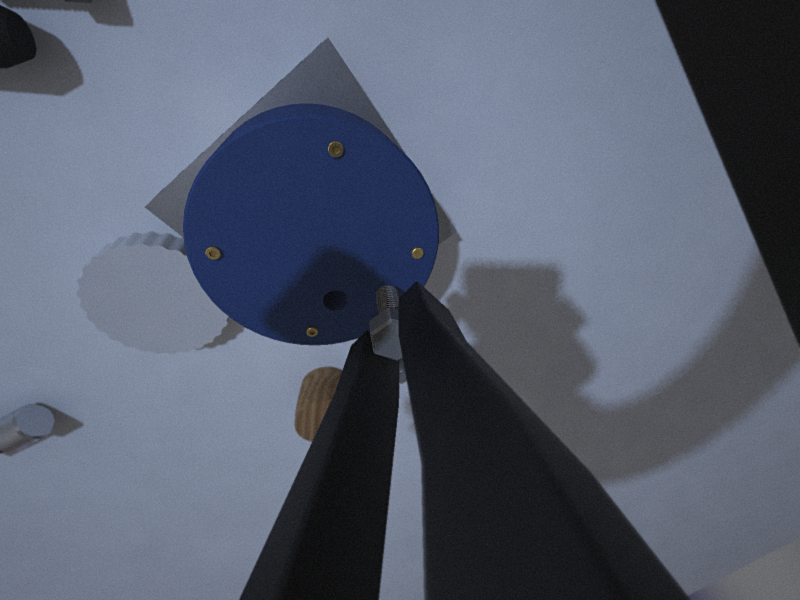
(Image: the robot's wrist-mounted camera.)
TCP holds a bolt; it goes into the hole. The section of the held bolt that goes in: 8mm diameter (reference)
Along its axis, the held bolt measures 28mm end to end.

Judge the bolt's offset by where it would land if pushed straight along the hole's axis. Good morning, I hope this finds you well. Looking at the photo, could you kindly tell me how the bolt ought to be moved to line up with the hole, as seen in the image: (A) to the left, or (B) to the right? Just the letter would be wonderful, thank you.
A
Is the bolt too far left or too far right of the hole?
right
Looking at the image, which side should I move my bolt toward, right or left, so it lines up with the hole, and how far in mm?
Left, 17.9 mm
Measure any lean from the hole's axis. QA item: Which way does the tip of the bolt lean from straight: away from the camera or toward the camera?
The tip leans 7° away from the camera.
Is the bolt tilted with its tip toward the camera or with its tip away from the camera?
It's tilted 7° with its tip away from the camera.
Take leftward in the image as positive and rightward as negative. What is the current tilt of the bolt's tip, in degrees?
-6°
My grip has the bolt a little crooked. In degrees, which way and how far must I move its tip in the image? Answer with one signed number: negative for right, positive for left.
6°
